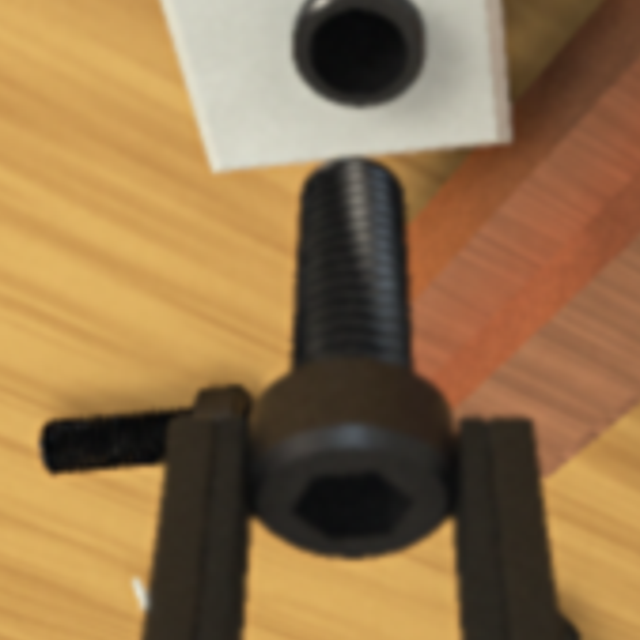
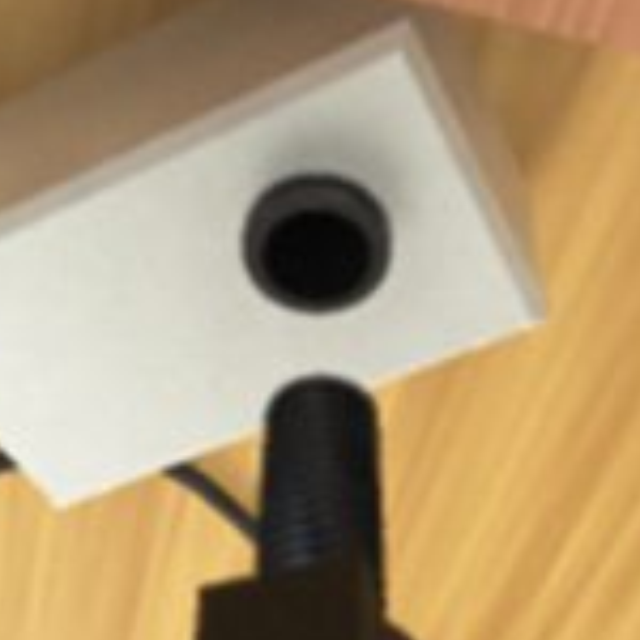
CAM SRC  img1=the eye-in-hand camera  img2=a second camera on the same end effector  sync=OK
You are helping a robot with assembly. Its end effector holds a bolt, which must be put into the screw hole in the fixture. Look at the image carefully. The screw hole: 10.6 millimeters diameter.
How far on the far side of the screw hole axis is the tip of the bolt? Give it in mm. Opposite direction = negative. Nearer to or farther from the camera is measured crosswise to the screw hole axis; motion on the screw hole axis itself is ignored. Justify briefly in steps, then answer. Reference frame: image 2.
Image 2: leading end at x=321, y=418, screw hole at x=316, y=256
Image 1: leading end at x=352, y=196, screw hole at x=358, y=53
Let g be the gap along the axis, d the offset away from image 2's camera, and s the offset to the right in image 2
s ≈ 0.4 mm
In image 2 it looks 12.9 mm out along the axis: 0.58 g + 0.82 d = 12.9
In image 1 it looks 0.5 mm across the axis (right is positive): -0.97 d - 0.25 s = 0.5
Solving: g = 23.1 mm, d = -0.6 mm
Final answer: -0.6
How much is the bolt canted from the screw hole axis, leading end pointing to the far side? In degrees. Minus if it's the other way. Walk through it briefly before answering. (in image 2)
Leading end at x=321, y=418
10 mm back along its center line: x=320, y=501
If it were straight, that would be at x=322, y=505
The difference has a component of 4.1 px to the near side
At about 9.09 px/mm, that's 4.1 / 9.09 = 0.5 mm
Its tail end leans asin(0.5 / 10) = 3° that way, so its leading end points to the far side
Final answer: 3
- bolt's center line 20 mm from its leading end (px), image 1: x=352, y=352
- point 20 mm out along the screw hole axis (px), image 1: x=348, y=170
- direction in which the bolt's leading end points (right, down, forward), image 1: [0.00, -0.73, 0.68]
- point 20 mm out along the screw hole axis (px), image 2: x=316, y=398
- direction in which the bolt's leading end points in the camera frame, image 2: [0.00, -0.73, 0.68]
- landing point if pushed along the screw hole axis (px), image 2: x=321, y=251
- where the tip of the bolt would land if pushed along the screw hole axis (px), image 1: x=362, y=58
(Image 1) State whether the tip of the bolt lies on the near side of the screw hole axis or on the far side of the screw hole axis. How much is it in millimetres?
0.6 mm to the far side
